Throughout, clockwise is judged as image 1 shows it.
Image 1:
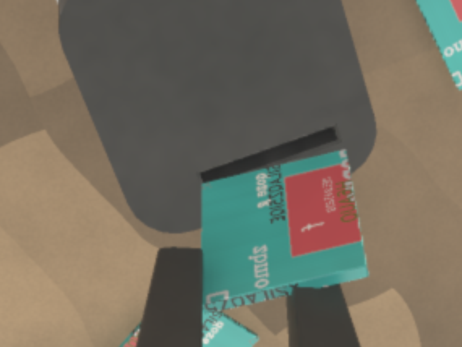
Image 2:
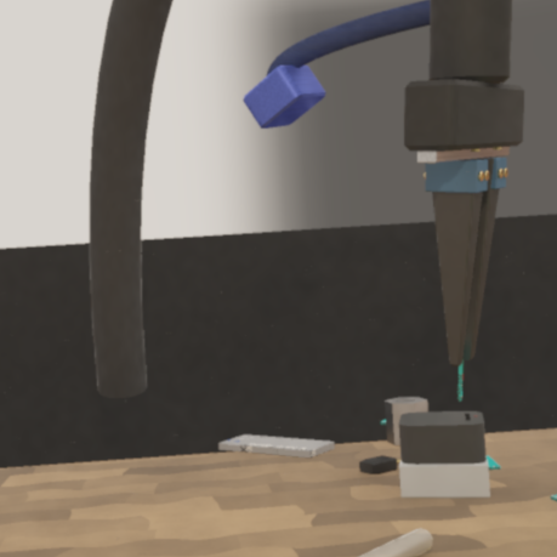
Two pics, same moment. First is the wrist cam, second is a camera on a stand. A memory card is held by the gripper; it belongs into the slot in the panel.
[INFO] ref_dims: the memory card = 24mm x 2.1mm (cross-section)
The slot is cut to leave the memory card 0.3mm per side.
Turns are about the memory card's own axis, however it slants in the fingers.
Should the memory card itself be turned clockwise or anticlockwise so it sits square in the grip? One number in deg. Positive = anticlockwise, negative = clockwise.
-20
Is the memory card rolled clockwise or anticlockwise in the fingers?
anticlockwise
